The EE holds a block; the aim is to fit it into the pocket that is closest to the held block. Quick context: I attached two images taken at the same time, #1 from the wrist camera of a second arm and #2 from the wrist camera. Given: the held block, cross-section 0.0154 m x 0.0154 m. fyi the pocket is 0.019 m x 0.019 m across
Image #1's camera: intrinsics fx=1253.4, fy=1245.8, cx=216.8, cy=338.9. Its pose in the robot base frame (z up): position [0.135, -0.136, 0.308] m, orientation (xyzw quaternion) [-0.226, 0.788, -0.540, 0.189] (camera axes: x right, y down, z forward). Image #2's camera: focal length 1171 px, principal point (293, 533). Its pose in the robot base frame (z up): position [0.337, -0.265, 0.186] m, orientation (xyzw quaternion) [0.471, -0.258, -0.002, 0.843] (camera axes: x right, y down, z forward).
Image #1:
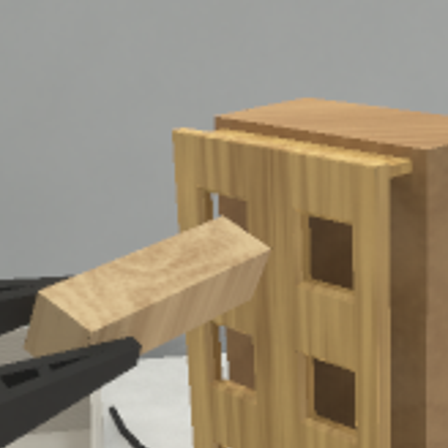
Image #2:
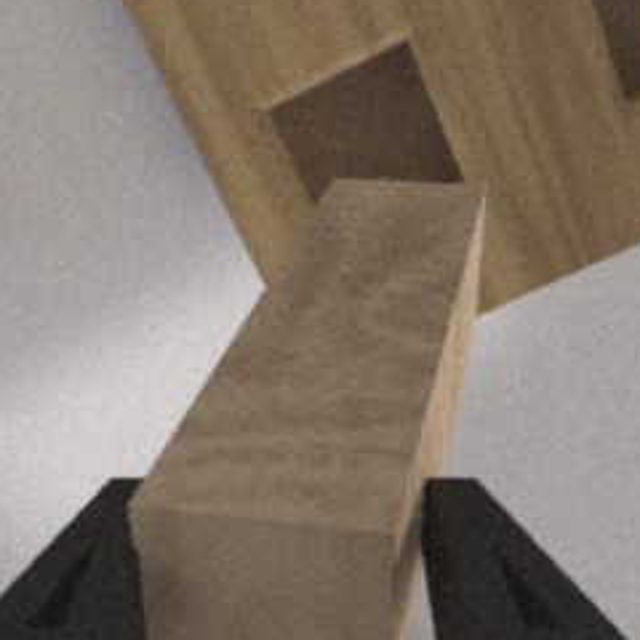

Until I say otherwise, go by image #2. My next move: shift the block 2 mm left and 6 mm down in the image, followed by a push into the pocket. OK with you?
Not yet. That move goes the wrong way. Tilt the block's rear end 12° right and 5° up in the image, pivoting on its tip. Turn it 26° counterclockwise, as seen from its rear end. Shift the block 2 mm left and 6 mm up in the image. Then guide it straight in.
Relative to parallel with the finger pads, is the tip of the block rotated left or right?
right
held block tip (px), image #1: (237, 257)
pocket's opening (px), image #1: (322, 255)
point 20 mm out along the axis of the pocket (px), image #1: (265, 272)
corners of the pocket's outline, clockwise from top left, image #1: (296, 214), (347, 226), (349, 296), (298, 282)
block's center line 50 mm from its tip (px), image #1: (102, 319)
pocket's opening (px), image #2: (368, 149)
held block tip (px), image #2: (406, 255)
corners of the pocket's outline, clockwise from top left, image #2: (266, 112), (408, 39), (467, 185), (331, 250)
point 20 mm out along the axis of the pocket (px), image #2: (378, 182)
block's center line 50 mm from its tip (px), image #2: (310, 501)
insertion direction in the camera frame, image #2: [0.00, -0.47, 0.88]
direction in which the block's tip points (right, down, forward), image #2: [0.21, -0.54, 0.82]
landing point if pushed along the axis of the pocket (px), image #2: (386, 195)
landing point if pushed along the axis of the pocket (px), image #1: (322, 232)
